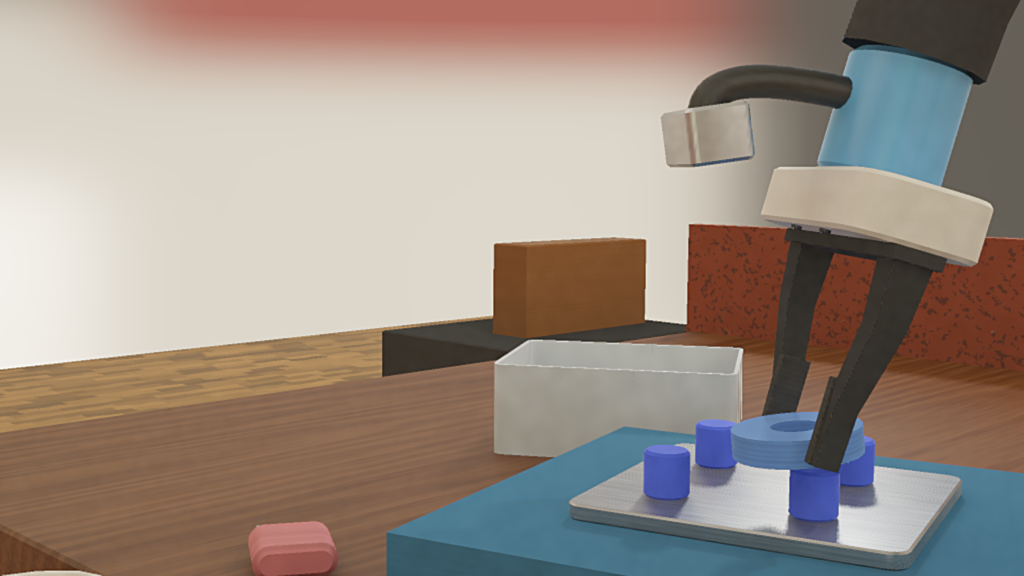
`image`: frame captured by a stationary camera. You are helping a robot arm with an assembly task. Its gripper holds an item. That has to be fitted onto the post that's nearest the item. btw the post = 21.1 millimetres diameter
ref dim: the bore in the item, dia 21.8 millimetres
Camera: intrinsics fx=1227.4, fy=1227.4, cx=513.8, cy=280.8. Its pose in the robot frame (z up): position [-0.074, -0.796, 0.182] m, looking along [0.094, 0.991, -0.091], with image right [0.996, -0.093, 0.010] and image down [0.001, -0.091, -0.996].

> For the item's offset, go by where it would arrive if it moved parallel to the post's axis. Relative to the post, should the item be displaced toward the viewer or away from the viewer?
Away from the viewer
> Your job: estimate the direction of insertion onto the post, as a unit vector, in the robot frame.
[0.00, 0.00, -1.00]
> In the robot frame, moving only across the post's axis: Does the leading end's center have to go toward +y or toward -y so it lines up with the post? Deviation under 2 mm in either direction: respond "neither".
neither
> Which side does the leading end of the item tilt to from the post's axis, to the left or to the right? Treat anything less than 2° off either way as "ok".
Right
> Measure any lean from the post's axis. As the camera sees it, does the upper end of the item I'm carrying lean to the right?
No
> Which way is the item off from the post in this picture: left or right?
left
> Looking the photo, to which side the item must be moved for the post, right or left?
Right
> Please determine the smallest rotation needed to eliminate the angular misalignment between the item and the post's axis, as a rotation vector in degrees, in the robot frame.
[1, 6, 0]
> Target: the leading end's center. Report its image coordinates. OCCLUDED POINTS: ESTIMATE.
(798, 453)
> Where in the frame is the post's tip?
(814, 467)
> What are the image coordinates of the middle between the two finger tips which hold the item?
(795, 449)
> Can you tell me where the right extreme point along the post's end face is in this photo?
(836, 469)
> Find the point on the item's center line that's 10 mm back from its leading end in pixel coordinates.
(796, 430)
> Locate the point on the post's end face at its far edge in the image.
(814, 462)
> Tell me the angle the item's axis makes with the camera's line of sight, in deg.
76
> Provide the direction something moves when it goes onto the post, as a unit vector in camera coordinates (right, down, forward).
[-0.01, 1.00, 0.09]
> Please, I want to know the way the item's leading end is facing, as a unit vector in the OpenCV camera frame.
[0.10, 0.99, 0.09]
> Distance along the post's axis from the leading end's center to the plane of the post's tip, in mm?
6.4 mm
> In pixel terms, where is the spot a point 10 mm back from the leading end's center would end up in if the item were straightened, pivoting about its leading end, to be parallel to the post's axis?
(799, 430)
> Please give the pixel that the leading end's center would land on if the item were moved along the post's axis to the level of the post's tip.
(797, 468)
